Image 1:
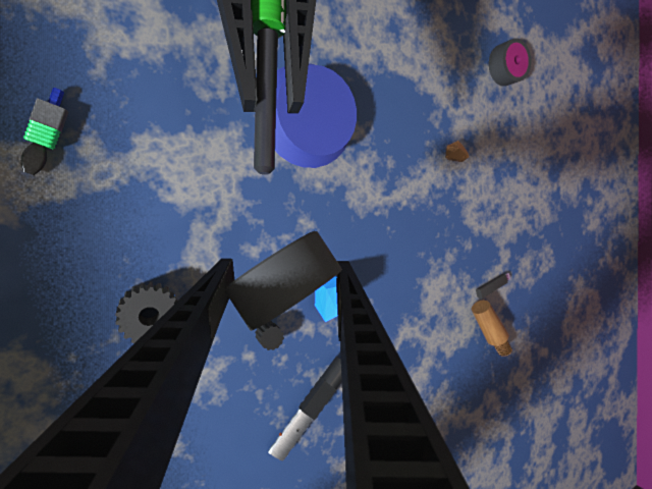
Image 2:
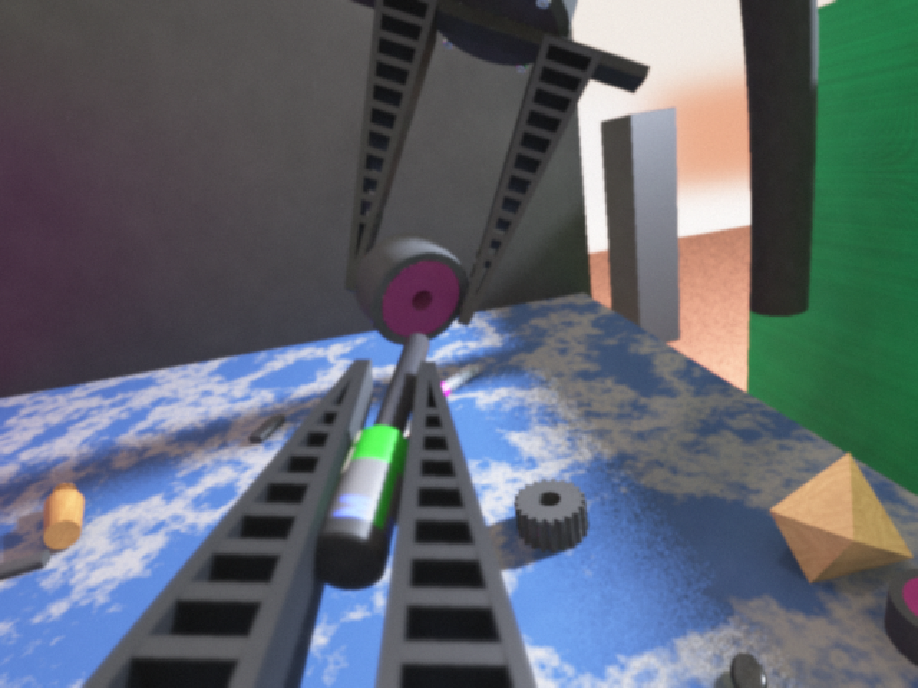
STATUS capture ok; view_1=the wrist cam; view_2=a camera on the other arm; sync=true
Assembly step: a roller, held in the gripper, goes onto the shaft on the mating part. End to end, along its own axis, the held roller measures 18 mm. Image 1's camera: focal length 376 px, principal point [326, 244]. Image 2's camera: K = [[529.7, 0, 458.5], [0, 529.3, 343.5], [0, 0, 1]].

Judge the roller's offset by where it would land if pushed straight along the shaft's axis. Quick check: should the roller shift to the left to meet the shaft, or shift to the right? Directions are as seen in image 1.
It should shift to the left.
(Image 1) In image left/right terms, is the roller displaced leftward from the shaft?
No
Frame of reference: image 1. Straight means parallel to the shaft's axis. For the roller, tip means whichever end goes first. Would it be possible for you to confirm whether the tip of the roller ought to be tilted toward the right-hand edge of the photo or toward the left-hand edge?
It ought to be tilted toward the right-hand edge.
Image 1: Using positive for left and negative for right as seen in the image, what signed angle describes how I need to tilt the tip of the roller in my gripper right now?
-34.1°
